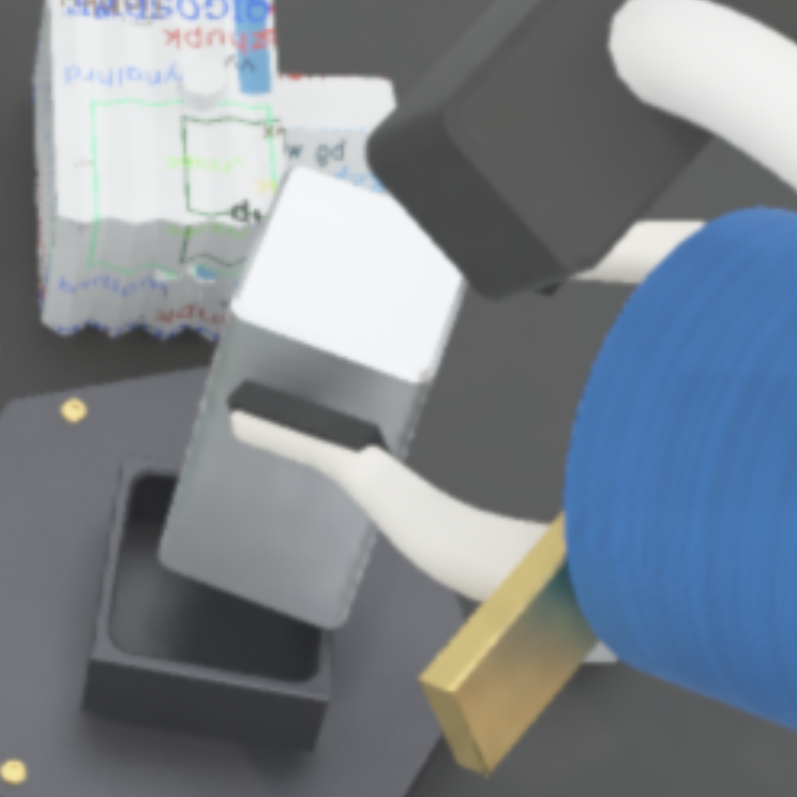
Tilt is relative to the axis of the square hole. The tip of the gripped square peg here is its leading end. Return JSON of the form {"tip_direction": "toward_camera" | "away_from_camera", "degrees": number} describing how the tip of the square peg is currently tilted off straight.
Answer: {"tip_direction": "toward_camera", "degrees": 4}

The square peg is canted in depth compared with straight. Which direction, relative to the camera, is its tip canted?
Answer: Toward the camera

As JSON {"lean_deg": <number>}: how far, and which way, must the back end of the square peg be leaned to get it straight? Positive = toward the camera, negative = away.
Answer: {"lean_deg": 4}

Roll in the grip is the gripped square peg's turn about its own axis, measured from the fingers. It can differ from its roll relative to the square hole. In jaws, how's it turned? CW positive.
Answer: -20°

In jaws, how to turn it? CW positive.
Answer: +20°

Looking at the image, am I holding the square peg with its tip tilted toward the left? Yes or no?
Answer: Yes

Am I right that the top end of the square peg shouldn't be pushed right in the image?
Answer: Yes

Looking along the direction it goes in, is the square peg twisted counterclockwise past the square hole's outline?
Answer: No.

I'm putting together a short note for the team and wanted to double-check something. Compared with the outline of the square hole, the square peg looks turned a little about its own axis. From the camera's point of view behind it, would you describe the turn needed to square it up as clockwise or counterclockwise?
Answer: Counterclockwise

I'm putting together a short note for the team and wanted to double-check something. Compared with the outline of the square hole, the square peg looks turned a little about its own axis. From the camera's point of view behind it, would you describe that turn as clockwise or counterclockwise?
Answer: Clockwise

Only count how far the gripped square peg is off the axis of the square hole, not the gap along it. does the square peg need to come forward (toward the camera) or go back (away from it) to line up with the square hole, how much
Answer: forward, 8.8 mm

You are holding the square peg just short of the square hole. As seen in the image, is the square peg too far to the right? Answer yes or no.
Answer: Yes

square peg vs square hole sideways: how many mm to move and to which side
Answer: 5.9 mm, left
